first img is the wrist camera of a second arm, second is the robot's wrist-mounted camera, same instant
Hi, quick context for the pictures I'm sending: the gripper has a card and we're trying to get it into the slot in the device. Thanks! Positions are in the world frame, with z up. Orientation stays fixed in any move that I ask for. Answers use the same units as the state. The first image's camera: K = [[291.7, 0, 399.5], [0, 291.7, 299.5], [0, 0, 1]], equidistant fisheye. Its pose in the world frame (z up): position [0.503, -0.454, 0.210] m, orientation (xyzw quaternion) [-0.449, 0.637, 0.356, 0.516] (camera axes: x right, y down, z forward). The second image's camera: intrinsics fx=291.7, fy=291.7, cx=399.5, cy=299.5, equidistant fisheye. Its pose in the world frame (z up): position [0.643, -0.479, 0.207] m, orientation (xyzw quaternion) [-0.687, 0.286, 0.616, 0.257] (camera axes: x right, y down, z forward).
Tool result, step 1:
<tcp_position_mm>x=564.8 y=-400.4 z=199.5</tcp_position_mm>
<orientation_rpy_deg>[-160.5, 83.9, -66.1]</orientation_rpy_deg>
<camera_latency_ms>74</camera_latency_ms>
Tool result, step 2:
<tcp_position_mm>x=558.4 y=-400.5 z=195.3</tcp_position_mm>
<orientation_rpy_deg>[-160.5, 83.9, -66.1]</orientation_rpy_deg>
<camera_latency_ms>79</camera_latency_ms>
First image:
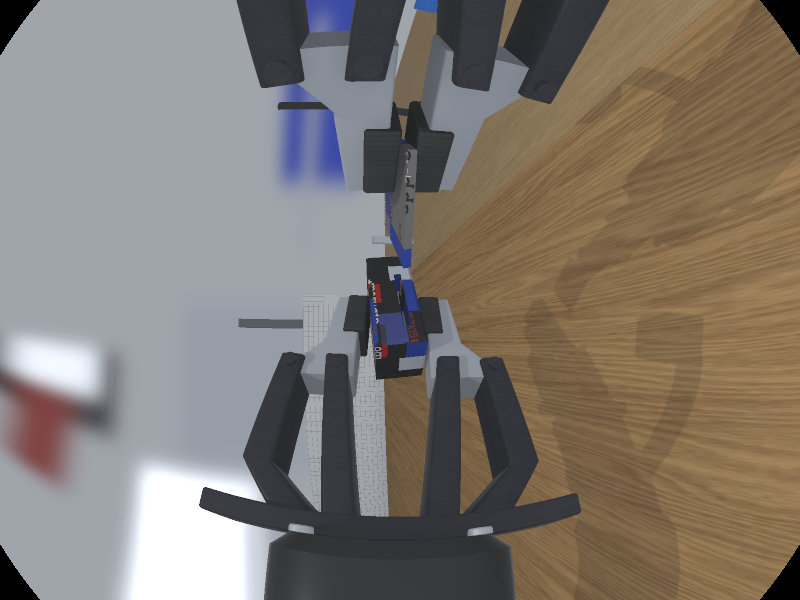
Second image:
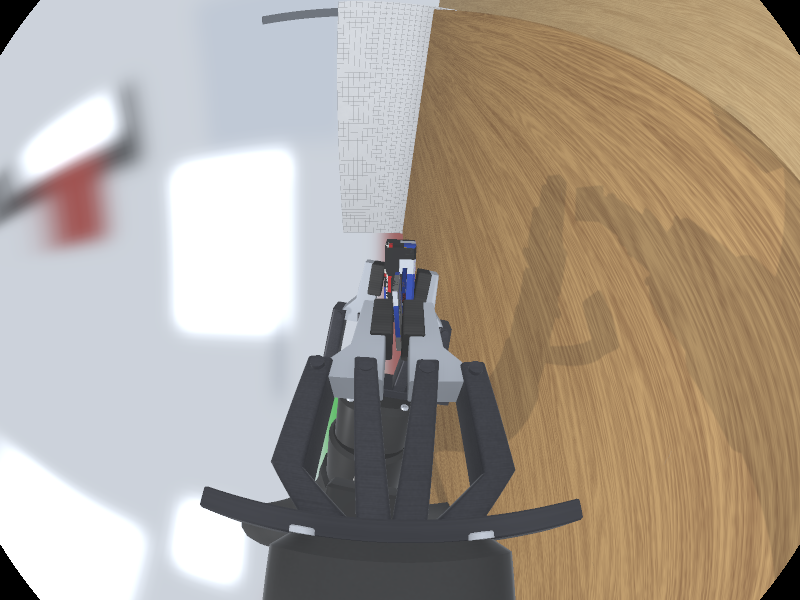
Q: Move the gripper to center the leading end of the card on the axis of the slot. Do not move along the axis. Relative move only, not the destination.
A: x=-2.6 y=-1.5 z=-2.3
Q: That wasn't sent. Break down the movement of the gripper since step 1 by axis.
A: x=-6.4 y=-0.1 z=-4.2
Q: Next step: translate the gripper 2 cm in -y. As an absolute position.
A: x=558.4 y=-420.5 z=195.3
